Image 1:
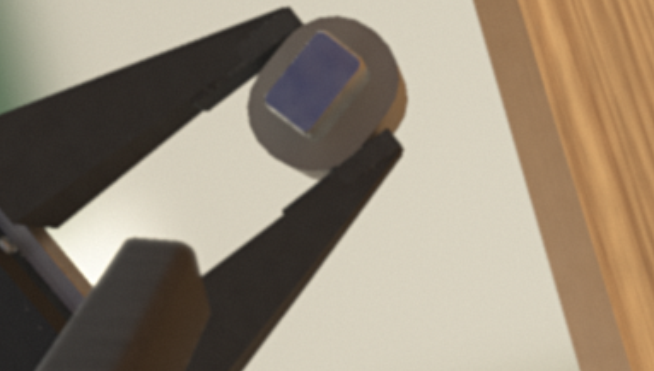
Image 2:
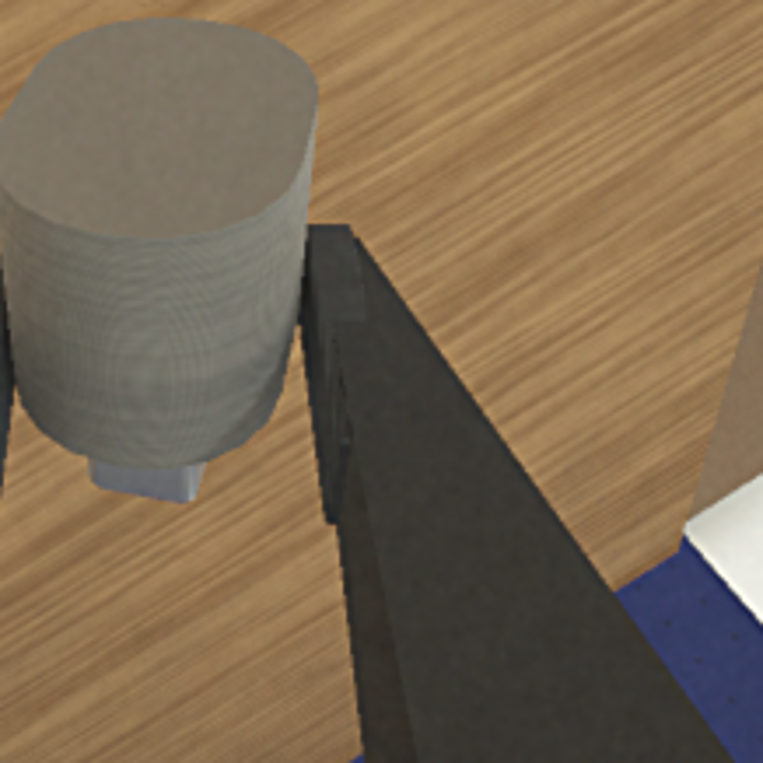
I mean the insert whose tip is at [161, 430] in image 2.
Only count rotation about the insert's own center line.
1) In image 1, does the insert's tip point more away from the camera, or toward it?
Toward

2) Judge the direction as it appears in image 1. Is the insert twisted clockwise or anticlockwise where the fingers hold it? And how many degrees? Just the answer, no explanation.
Anticlockwise, 13 degrees

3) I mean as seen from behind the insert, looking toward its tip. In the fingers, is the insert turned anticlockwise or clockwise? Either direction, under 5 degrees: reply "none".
Clockwise

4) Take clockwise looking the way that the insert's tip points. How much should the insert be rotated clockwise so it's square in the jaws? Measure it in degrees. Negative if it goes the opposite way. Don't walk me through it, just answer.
-13
